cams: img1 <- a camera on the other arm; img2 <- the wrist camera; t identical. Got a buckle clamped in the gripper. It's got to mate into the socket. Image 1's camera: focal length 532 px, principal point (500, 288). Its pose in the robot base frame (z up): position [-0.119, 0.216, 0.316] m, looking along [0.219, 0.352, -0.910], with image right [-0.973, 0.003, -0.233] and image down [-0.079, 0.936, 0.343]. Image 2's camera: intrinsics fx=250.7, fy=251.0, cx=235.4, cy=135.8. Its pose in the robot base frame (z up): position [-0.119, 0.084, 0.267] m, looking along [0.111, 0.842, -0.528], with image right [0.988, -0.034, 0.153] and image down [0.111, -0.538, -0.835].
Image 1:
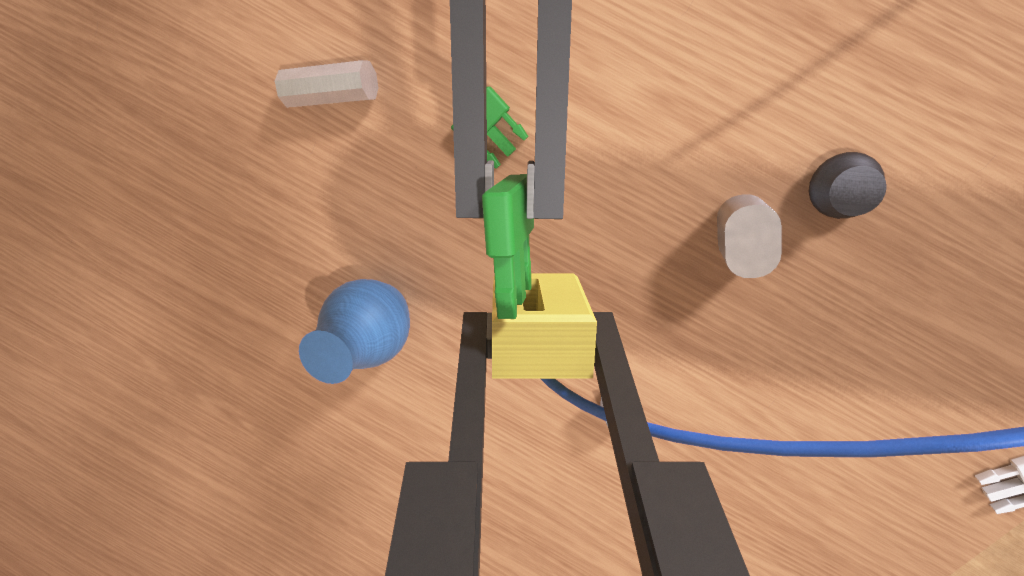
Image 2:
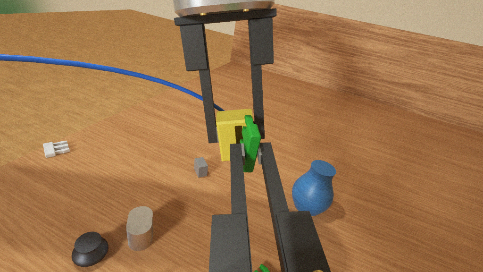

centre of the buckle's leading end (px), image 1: (515, 301)
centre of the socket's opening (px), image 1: (531, 293)
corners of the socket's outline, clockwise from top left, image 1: (520, 278), (538, 278), (545, 311), (523, 311)
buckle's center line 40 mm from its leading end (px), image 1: (509, 184)
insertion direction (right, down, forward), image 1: [0.00, 0.94, 0.34]
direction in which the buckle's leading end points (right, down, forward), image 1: [0.06, 0.94, 0.34]
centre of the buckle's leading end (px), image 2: (245, 129)
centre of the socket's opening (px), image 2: (239, 140)
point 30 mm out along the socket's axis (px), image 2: (241, 160)
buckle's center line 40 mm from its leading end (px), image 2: (251, 155)
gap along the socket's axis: 2.1 mm
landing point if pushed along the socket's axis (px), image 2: (245, 127)
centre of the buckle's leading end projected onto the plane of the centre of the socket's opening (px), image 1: (515, 307)

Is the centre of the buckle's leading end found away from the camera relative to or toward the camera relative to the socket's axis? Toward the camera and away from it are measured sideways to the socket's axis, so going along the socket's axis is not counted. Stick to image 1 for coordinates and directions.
toward

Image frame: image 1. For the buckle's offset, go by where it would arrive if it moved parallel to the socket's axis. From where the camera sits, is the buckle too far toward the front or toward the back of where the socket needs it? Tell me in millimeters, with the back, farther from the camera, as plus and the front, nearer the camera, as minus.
-14.3 mm

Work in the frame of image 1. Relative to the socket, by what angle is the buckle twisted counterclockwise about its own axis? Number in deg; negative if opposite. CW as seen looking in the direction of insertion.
-13

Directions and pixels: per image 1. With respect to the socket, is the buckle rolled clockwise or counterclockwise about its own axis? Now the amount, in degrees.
clockwise, 13°

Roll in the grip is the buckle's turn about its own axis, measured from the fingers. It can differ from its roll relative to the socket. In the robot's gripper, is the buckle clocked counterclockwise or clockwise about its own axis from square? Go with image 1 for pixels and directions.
clockwise

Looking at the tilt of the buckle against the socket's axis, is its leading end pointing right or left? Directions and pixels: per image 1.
right
